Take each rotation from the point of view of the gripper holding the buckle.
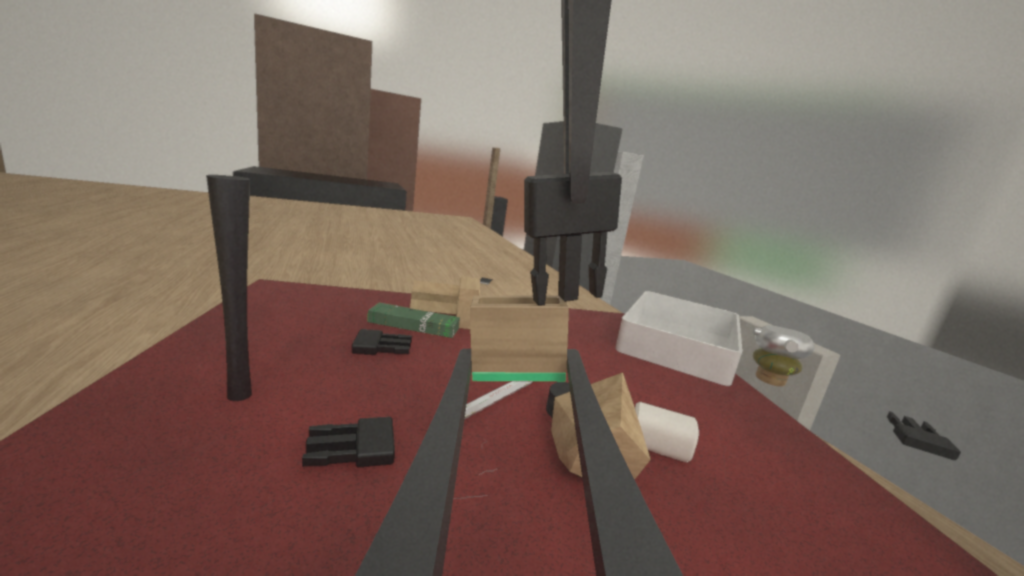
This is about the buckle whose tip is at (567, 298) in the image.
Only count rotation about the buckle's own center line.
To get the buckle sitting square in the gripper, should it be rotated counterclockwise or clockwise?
clockwise

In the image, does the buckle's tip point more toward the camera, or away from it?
away
